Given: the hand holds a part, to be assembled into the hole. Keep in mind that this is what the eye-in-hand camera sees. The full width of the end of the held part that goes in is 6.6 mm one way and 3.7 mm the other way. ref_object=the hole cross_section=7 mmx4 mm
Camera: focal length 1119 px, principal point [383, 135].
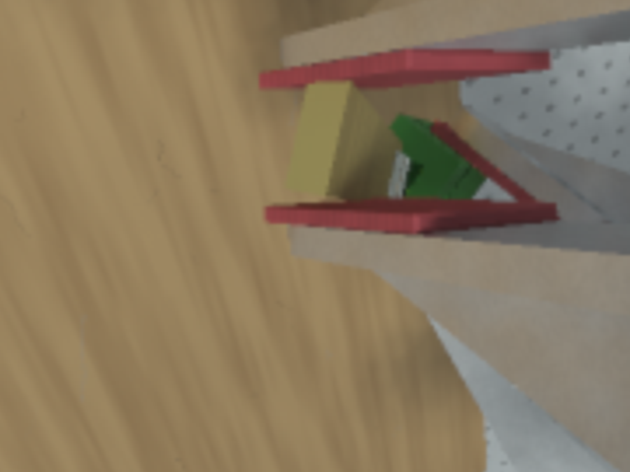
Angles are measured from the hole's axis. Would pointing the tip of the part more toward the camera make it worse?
No

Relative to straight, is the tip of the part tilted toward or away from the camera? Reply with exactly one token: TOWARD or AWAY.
AWAY

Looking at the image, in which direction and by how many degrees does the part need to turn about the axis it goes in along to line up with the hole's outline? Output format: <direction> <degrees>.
clockwise 28

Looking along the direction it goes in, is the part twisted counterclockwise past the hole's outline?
Yes.

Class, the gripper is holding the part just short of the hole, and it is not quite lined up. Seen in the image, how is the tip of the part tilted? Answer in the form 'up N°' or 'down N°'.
down 7°
